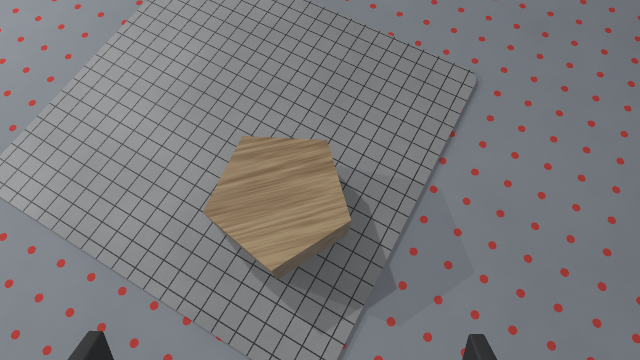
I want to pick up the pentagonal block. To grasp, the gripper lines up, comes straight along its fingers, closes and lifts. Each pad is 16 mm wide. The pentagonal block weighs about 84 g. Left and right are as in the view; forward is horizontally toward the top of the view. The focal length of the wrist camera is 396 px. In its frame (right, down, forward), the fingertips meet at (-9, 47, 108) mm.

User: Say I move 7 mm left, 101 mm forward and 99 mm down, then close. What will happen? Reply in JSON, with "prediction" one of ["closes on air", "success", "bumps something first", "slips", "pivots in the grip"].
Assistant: {"prediction": "success"}

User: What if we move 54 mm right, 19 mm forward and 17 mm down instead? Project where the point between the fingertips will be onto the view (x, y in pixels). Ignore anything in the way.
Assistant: (458, 287)

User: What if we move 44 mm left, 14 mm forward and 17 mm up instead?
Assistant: (102, 293)

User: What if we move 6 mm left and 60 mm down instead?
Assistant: (283, 346)

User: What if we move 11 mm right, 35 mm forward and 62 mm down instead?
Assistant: (325, 261)
